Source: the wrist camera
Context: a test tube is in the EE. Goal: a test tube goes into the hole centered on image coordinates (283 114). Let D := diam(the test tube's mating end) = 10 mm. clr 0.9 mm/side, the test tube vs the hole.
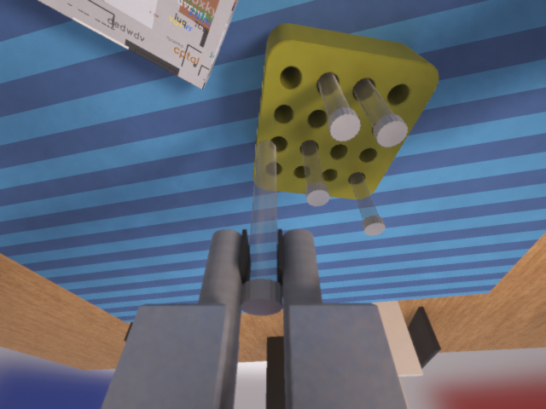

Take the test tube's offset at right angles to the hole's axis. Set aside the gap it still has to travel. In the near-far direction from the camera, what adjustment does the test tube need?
Move it nearer the camera.
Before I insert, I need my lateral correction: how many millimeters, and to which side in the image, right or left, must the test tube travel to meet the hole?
10 mm, right
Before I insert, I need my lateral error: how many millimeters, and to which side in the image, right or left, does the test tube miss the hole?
10 mm, left
